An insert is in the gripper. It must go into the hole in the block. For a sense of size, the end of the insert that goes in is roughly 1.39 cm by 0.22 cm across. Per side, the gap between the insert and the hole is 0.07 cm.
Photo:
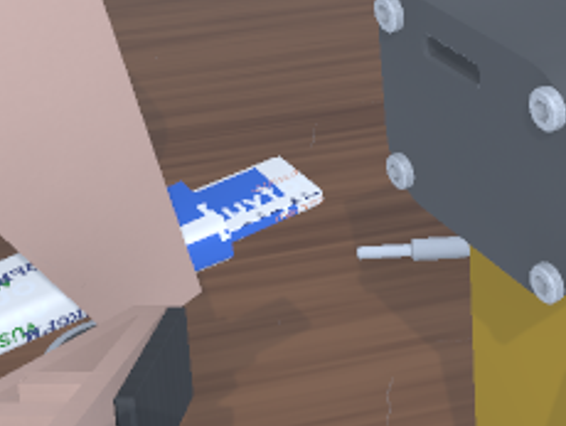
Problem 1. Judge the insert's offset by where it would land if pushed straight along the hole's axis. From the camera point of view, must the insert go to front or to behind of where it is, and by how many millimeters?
To front, 6.3 mm

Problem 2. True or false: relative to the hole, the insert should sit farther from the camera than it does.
False

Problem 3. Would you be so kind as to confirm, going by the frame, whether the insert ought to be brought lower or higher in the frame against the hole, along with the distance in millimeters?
Higher, 9.5 mm

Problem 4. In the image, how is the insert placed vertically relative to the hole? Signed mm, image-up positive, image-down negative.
-9.5 mm

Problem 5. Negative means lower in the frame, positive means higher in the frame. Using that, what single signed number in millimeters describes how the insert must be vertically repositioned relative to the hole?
+9.5 mm

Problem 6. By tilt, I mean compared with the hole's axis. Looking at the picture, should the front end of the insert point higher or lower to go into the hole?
lower

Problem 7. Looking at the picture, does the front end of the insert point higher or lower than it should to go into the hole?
higher
